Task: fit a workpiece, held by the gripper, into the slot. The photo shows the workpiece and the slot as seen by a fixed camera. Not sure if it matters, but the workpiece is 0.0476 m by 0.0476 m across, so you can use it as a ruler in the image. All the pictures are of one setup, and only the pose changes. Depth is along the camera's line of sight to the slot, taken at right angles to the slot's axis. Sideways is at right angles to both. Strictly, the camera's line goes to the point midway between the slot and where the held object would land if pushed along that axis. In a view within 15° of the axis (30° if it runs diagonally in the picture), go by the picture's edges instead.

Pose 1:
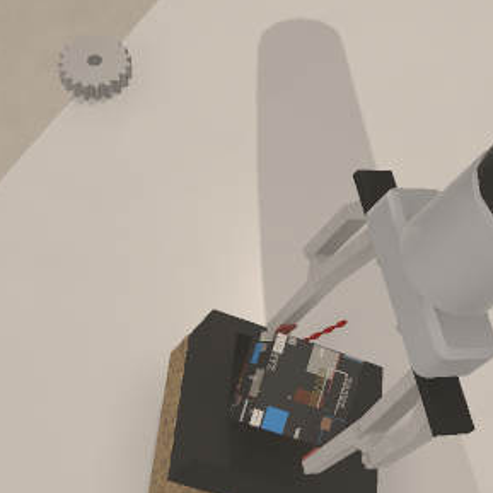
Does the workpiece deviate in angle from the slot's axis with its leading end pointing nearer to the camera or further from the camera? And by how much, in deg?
27° further

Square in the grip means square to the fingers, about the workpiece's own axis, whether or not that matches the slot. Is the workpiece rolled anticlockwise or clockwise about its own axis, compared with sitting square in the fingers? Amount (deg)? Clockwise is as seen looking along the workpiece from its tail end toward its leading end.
26° clockwise

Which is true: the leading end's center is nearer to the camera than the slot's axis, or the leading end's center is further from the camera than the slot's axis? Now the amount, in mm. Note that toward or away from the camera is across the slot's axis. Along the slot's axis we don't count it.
6.5 mm nearer
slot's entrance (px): [273, 385]
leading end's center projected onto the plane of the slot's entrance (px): [271, 397]

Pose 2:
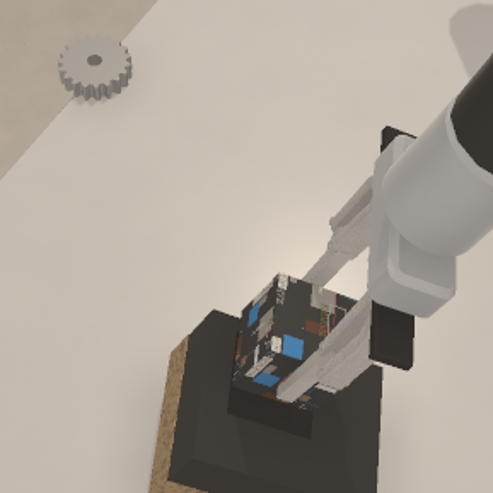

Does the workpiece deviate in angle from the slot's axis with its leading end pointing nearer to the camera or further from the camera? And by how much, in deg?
0°

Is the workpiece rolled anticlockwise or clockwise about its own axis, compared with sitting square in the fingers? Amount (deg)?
0°

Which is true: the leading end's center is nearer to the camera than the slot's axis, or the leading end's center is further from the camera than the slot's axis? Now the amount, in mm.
9.3 mm further
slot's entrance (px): [273, 385]
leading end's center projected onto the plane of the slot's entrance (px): [272, 364]

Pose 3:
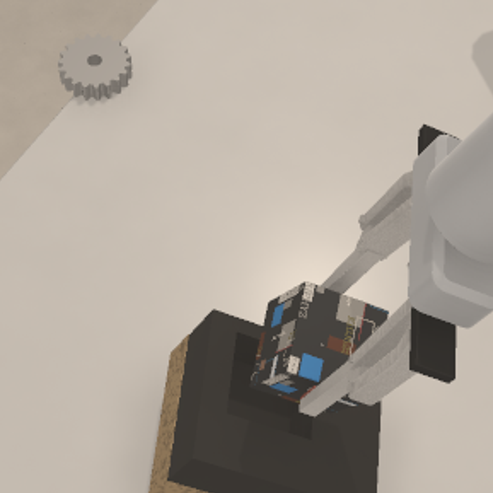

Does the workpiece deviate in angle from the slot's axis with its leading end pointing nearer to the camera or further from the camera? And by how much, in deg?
12° further

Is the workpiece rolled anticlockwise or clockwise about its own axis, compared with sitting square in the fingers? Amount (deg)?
0°

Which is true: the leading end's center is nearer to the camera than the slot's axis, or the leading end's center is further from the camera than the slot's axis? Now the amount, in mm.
1.4 mm further
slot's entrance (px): [273, 385]
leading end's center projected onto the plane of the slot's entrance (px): [272, 381]

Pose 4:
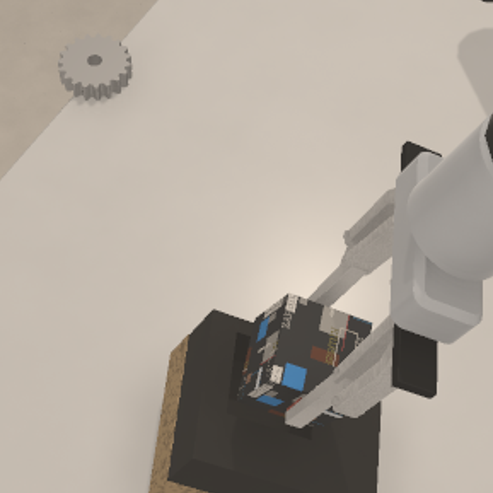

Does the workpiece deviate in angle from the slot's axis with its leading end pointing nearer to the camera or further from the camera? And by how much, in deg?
11° further

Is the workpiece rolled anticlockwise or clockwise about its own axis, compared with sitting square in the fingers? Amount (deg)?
2° clockwise

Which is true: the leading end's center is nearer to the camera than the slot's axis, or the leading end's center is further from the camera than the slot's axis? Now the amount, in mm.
3.1 mm nearer
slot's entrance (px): [273, 385]
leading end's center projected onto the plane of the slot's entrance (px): [269, 388]

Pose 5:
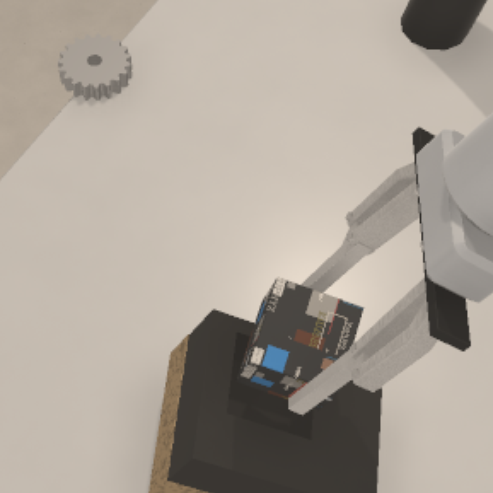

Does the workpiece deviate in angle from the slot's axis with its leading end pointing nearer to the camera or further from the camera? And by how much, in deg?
21° further

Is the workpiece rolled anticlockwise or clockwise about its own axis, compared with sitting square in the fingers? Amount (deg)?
12° clockwise

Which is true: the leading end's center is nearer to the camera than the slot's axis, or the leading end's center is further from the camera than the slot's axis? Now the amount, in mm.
12.3 mm further
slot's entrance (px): [273, 385]
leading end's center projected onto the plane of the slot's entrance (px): [279, 365]

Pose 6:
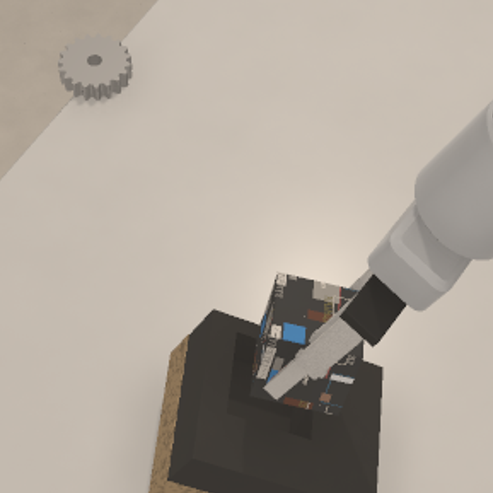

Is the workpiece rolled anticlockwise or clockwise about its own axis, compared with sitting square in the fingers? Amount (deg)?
25° anticlockwise

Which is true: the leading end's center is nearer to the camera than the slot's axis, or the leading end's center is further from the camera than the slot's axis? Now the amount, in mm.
2.5 mm further
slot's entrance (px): [273, 385]
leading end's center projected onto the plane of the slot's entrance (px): [280, 387]
